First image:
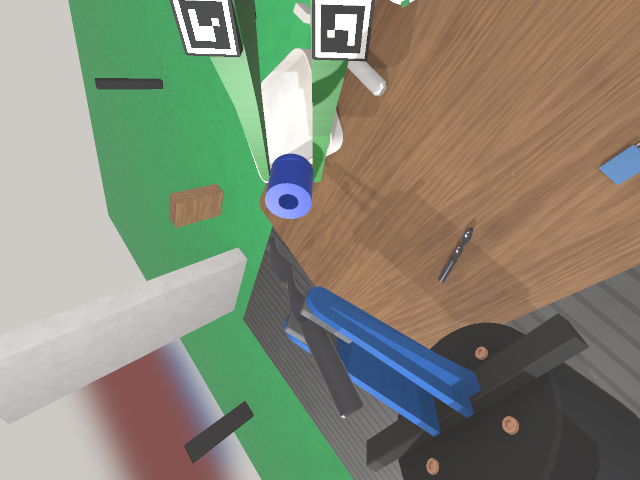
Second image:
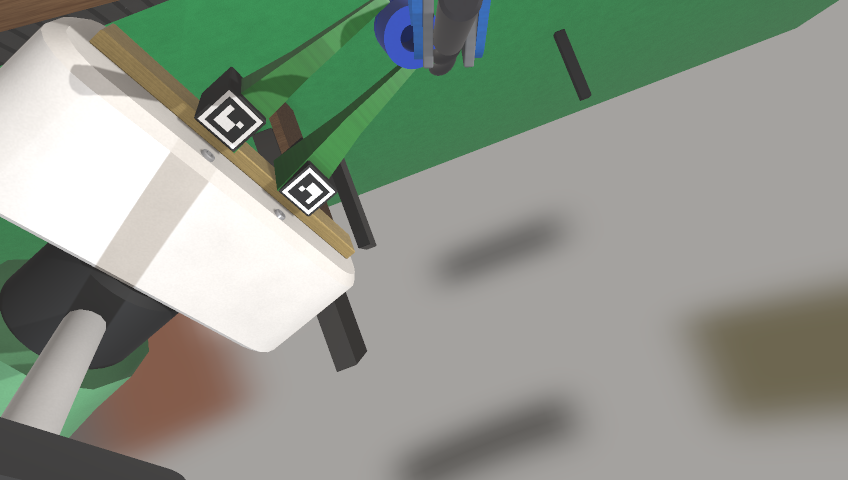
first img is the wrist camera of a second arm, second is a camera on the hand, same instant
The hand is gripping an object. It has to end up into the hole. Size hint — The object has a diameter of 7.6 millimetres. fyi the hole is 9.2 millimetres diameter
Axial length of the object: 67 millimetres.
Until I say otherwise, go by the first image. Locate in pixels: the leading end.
[271, 243]
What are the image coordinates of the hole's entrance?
[288, 202]
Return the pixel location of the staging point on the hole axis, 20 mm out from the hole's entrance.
[284, 234]
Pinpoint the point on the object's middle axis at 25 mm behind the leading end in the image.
[295, 293]
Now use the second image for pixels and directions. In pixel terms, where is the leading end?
[440, 66]
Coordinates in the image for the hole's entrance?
[413, 38]
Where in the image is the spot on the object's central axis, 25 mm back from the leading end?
[445, 50]
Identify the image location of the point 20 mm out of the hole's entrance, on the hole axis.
[427, 51]
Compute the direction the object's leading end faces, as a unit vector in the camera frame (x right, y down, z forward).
[-0.01, -0.22, 0.98]
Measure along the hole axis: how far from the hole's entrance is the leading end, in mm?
24.9 mm
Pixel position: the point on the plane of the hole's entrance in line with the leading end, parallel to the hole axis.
[421, 49]
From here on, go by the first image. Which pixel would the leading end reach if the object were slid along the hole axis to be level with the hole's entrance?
[277, 202]
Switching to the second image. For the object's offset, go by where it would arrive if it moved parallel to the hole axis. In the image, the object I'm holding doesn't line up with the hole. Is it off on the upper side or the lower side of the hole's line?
lower
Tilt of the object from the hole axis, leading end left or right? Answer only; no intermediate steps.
Right
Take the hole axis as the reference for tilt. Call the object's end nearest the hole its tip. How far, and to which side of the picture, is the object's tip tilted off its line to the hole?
12° to the right
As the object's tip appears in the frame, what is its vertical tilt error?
Tip tilted down
